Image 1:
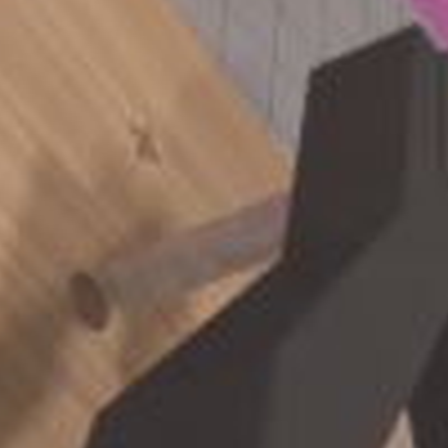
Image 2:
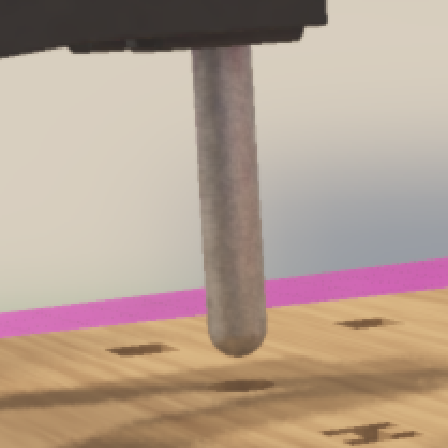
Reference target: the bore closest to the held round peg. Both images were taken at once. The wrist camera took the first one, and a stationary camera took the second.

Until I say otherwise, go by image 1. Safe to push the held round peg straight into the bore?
Yes. It's lined up and straight, so slide it straight in.
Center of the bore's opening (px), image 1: (89, 301)
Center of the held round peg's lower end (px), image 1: (111, 292)
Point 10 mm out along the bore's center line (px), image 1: (160, 271)
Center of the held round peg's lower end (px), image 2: (238, 356)
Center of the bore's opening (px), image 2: (241, 386)
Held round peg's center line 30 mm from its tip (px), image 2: (222, 71)
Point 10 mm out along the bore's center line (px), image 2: (236, 291)
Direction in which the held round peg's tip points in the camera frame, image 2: [0.06, 0.99, 0.09]
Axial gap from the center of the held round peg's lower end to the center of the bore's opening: 3.2 mm
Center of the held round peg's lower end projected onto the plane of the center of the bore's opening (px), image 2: (240, 386)
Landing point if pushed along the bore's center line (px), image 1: (89, 301)
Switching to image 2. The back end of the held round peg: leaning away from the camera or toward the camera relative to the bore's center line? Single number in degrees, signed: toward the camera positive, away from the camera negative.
1
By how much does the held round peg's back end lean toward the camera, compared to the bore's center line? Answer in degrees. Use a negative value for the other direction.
1
